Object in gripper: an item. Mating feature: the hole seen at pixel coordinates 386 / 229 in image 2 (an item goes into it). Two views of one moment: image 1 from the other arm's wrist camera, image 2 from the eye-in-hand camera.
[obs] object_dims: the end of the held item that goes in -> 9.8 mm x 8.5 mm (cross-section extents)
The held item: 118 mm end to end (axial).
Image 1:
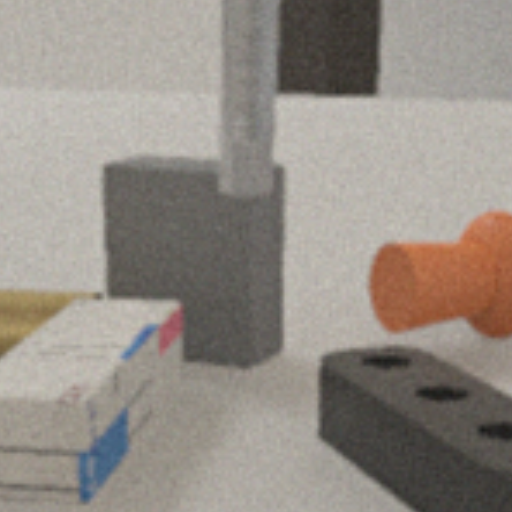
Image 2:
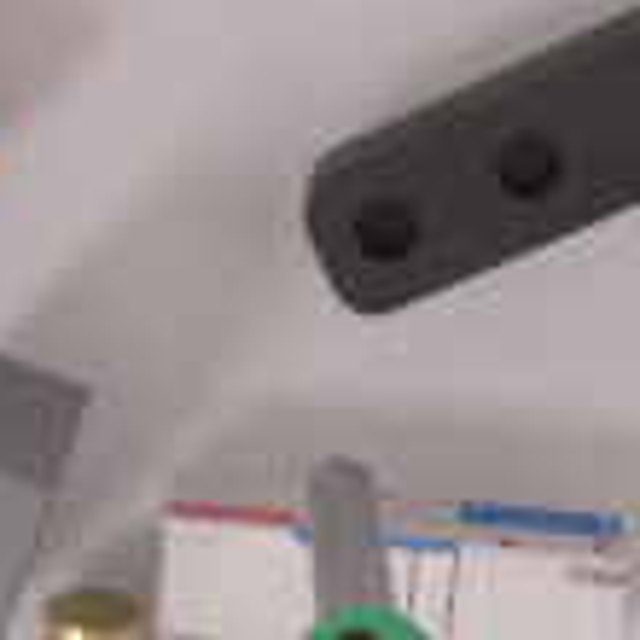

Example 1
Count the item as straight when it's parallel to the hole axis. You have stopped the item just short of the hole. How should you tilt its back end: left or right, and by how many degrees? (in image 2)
Left, 3.6°
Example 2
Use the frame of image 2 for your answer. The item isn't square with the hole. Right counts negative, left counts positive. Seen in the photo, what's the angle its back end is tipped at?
-3.6°
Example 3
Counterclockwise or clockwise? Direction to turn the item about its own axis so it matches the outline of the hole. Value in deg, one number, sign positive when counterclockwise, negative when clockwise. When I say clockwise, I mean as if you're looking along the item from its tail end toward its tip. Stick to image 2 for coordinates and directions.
22.4
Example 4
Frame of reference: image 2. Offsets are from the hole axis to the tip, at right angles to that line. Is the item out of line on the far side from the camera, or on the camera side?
On the far side from the camera, 27 mm.
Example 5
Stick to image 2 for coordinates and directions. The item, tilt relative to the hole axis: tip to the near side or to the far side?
far side
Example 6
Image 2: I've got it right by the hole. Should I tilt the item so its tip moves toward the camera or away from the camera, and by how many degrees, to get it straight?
Tip toward the camera, 1.8°
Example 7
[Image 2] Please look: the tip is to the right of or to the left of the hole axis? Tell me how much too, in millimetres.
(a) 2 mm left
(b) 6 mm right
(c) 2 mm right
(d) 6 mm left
d
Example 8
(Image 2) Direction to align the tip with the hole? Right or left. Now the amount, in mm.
right, 6 mm
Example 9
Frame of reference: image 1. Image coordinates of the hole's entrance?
(386, 361)
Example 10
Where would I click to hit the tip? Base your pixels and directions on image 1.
(245, 193)
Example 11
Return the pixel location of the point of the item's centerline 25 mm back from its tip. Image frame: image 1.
(249, 45)
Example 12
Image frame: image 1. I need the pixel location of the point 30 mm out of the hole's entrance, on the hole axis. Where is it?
(395, 192)
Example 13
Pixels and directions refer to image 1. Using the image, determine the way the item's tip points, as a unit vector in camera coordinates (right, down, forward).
[-0.01, 0.87, 0.49]
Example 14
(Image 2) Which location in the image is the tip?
(340, 485)
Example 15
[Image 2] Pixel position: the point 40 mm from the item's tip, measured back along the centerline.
(355, 604)
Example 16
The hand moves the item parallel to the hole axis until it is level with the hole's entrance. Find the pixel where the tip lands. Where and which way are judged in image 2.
(343, 412)
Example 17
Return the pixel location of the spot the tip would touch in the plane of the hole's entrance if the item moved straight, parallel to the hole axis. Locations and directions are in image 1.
(244, 350)
